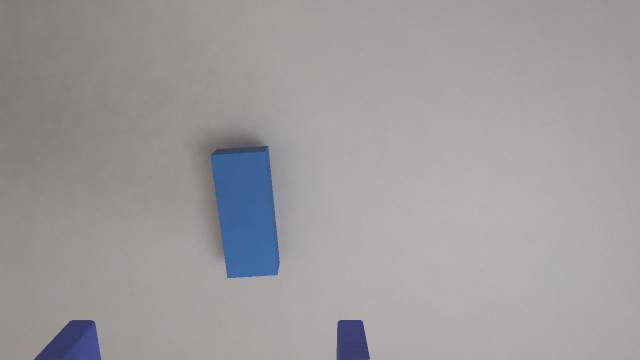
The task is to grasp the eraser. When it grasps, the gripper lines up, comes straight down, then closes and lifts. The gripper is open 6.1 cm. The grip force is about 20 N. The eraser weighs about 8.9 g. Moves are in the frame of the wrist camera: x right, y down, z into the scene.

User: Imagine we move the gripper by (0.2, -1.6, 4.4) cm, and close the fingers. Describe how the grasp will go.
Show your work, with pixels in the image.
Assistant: Open fingertips: (170, 255) and (337, 255)
Their height above the table: 2.1 cm
Way in: clear.
Between the pads: nothing. They close 1.0 cm short of it.
Answer: The fingers miss it, and close on air.

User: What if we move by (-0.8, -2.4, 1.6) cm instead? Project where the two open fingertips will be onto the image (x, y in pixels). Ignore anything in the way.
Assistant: (103, 245) and (308, 246)

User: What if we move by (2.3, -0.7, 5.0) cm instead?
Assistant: (231, 277) and (391, 277)

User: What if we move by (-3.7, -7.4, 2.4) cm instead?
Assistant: (22, 84) and (216, 85)

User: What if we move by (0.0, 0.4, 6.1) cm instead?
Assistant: (180, 296) and (330, 296)
